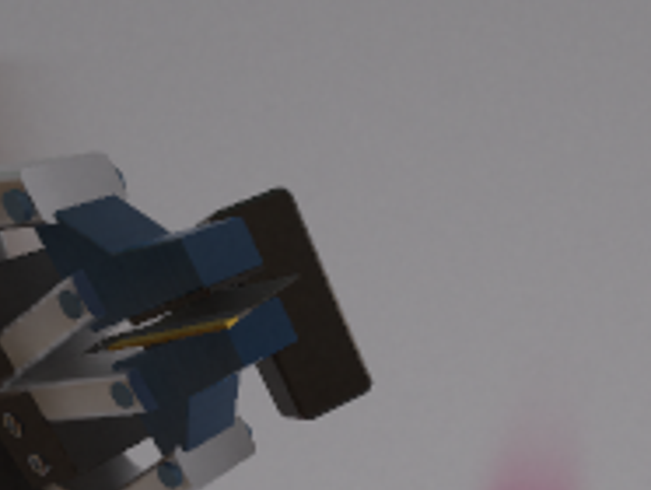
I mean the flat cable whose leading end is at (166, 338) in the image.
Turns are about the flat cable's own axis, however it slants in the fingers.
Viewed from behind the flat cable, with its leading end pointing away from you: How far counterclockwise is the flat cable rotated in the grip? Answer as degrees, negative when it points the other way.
9
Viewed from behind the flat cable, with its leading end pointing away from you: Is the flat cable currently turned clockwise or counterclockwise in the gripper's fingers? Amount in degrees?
Counterclockwise, 9°
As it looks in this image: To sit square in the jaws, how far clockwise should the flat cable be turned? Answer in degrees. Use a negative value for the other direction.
-9
